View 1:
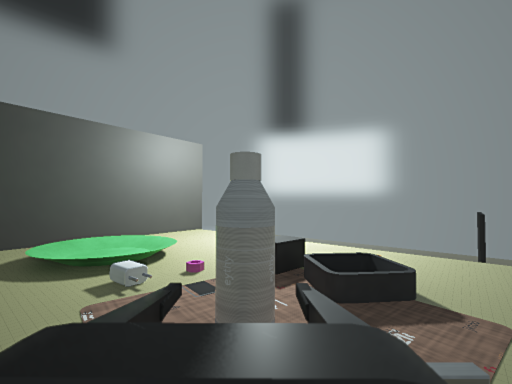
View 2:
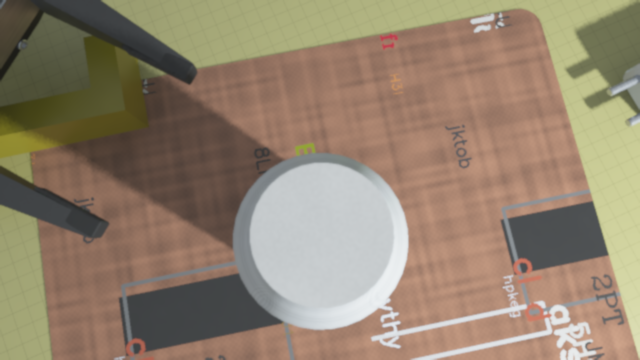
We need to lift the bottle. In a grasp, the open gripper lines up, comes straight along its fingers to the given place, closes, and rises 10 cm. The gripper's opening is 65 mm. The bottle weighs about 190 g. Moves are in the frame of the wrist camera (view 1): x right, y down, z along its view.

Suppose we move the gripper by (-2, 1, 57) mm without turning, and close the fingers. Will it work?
No
